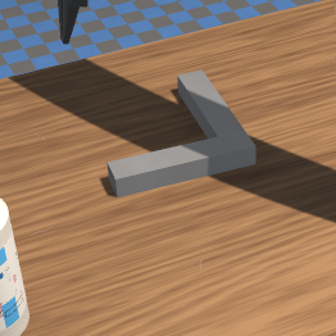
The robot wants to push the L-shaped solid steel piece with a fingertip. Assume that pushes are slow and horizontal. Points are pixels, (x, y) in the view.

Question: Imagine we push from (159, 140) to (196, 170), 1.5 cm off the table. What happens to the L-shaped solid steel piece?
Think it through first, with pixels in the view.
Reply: In the view, it goes mostly right.
The center of mass is at (195, 137). Projected to the push's height, it's at (195, 132).
The push's line passes below the center of mass.
Pushing right, below the center of mass, turns it counterclockwise.
Answer: It slides, and turns counterclockwise by about 25° (seen from above).
